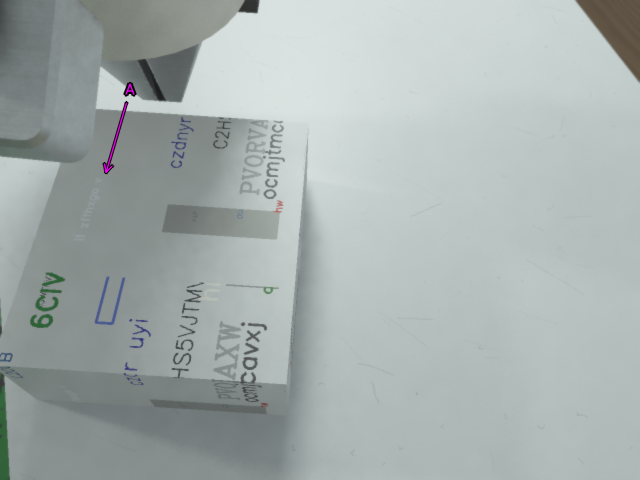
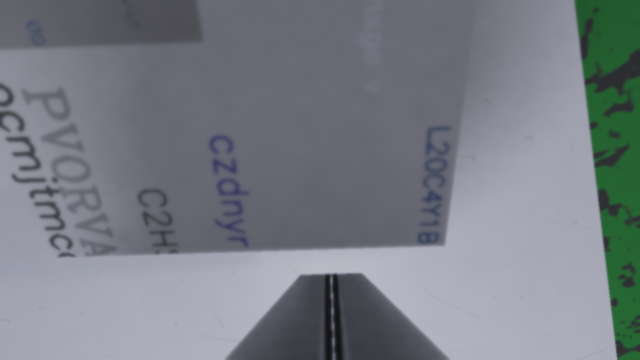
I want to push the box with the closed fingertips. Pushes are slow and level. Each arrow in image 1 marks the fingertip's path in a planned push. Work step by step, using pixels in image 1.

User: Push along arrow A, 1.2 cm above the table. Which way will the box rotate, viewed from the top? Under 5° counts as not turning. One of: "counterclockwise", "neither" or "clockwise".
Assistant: Center of mass: [178, 254]
Path: [126, 102] to [106, 172]
Looking along the push, its line passes 3.9 cm right of the center of mass.
Pushing on the right turns it counterclockwise.
Answer: counterclockwise
